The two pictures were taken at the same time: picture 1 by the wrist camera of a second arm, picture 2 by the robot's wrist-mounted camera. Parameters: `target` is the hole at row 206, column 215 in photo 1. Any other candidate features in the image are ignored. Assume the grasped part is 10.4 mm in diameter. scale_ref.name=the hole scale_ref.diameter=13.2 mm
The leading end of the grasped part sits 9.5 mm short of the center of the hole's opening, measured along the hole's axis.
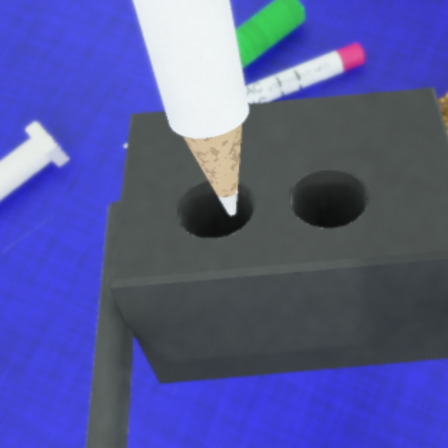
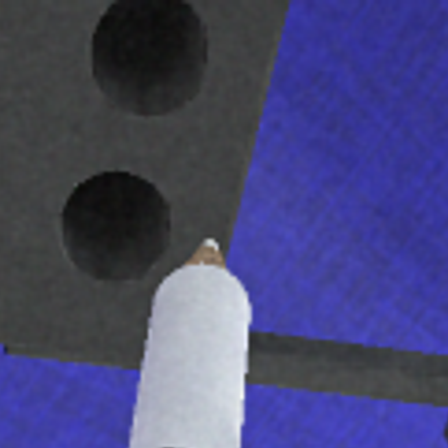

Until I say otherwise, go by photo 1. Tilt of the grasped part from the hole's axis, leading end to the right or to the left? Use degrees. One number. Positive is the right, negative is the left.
+1
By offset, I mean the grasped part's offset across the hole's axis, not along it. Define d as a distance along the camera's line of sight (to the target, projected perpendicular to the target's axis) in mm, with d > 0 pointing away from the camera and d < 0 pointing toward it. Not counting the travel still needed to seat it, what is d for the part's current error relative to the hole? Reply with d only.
-10
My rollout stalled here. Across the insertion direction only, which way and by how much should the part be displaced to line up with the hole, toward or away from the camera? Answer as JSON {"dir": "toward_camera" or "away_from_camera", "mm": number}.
{"dir": "away_from_camera", "mm": 10}
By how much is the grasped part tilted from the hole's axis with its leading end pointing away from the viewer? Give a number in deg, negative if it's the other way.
-8
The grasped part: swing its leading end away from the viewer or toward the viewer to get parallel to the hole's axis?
Away
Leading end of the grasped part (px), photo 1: (232, 212)
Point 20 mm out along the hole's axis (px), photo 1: (194, 117)
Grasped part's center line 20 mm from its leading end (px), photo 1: (204, 97)
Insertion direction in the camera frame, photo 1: [0.05, 0.59, 0.80]
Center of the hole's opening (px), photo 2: (115, 228)
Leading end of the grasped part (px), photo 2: (209, 242)
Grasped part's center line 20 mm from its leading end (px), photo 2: (199, 322)
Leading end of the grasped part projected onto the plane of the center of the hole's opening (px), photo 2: (202, 209)
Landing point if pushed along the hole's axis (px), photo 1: (239, 250)
